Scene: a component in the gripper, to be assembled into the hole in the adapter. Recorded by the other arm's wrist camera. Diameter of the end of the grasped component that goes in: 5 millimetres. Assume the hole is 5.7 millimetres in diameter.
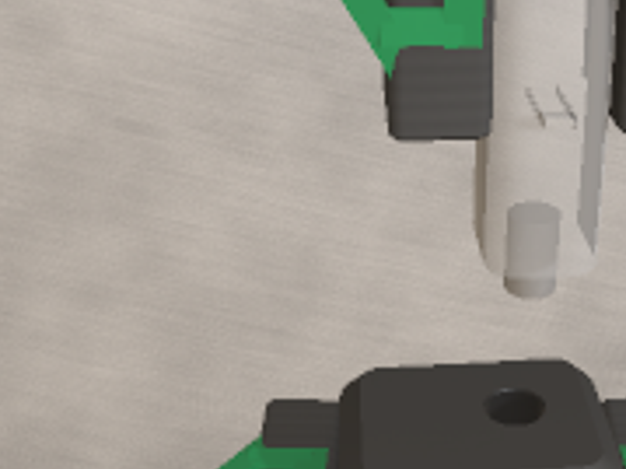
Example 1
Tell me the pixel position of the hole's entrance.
[514, 406]
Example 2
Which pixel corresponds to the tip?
[529, 287]
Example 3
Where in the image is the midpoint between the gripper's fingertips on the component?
[540, 104]
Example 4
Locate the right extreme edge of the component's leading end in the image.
[555, 288]
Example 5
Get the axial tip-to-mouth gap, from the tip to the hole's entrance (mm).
11.1
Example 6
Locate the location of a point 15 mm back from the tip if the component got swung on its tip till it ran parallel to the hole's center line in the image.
[536, 144]
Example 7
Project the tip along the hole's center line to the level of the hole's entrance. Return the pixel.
[524, 379]
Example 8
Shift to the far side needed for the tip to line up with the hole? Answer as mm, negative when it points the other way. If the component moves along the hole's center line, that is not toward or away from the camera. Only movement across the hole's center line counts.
-4.5
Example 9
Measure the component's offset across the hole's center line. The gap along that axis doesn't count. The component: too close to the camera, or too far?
Too far
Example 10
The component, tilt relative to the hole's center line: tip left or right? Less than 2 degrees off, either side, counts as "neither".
neither
